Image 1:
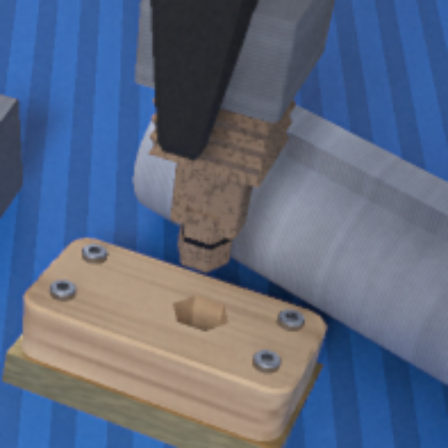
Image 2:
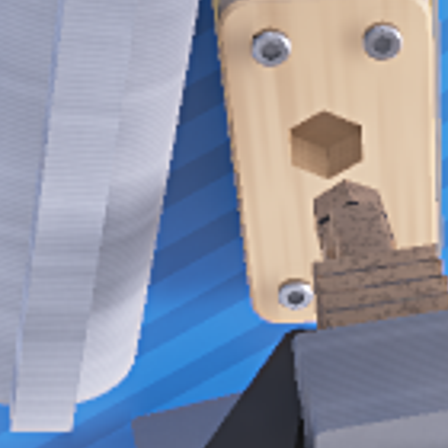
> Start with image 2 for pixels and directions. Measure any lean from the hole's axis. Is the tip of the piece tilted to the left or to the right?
The tip is tilted to the left.
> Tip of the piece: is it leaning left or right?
Left.
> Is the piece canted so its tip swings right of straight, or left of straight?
Left
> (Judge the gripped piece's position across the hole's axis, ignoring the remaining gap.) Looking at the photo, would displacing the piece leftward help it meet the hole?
Yes
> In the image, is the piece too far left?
No
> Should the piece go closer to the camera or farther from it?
Closer
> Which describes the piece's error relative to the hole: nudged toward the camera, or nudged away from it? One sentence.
It's nudged away from the camera.
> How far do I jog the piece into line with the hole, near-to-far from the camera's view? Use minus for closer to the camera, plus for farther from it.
-1 mm
